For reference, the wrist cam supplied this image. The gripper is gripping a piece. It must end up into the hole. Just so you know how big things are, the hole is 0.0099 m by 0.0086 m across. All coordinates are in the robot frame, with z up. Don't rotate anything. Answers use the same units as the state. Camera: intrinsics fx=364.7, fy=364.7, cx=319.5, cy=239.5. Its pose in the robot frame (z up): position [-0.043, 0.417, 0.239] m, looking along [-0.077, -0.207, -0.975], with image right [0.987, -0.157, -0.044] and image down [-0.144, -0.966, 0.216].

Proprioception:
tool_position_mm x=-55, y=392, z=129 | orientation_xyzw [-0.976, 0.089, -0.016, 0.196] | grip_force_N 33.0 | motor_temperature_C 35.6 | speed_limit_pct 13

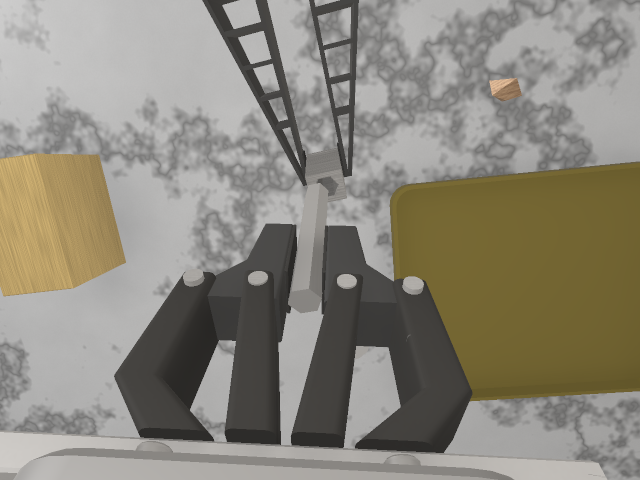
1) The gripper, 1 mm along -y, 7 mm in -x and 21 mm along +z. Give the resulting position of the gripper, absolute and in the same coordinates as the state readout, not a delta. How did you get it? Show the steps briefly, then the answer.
Now at x=-55, y=392, z=129
Move by x=-7, y=-1, z=21
x: -55 - 7 = -62
y: 392 - 1 = 391
z: 129 + 21 = 150
Answer: x=-62, y=391, z=150
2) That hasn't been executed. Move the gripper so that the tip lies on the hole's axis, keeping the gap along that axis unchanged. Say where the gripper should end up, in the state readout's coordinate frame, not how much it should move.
x=-52, y=389, z=128
